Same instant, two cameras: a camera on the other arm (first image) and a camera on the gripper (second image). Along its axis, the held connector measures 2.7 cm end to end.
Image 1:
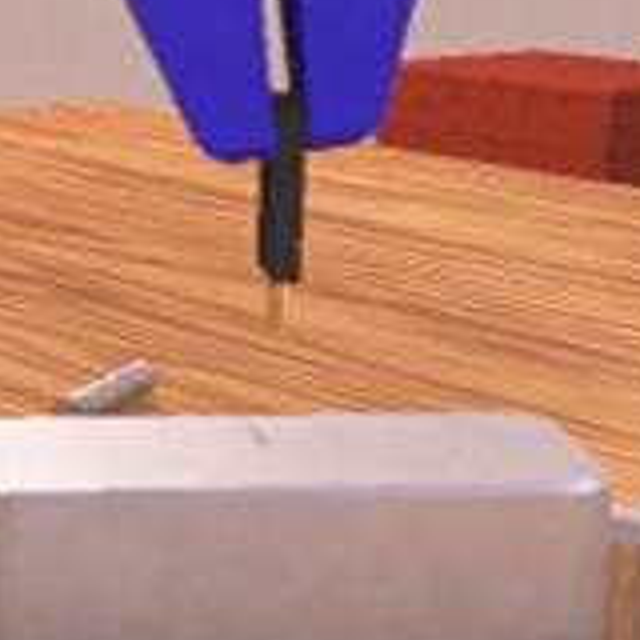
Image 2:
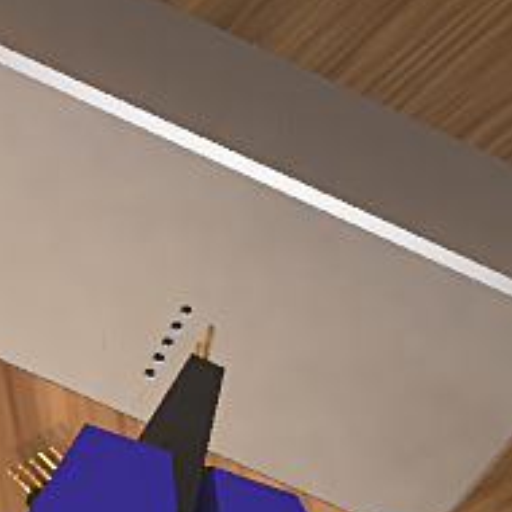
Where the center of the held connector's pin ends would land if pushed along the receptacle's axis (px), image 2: (210, 273)
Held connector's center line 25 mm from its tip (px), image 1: (284, 116)
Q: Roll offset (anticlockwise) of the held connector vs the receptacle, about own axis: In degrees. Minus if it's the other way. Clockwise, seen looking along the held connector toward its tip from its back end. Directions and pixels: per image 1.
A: -1
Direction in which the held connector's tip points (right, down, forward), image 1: [0.01, 0.94, 0.33]
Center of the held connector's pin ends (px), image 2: (188, 363)
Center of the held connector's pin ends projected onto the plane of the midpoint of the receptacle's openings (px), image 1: (270, 459)
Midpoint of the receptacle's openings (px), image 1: (258, 437)
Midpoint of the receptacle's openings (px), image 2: (167, 342)
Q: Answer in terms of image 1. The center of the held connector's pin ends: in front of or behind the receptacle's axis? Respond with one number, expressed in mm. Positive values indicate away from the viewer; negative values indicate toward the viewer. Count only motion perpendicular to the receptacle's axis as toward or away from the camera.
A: -10.9
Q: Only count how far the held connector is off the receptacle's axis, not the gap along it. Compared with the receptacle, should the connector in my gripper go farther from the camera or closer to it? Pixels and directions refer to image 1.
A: It should go farther from the camera.
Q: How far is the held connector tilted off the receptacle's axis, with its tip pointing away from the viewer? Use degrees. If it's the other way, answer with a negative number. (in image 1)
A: 0
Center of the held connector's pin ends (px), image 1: (275, 329)
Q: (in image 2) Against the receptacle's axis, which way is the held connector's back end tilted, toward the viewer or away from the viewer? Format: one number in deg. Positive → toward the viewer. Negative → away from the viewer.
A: 0
